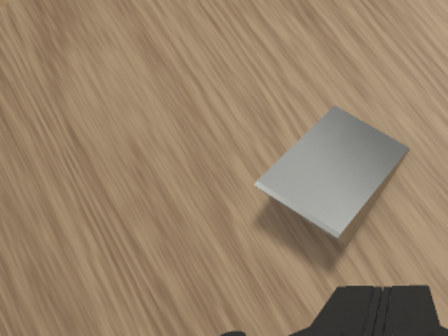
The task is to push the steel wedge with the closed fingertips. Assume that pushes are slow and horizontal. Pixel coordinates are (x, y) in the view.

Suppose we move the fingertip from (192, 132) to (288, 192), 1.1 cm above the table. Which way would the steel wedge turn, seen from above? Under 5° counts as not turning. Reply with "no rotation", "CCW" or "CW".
CCW
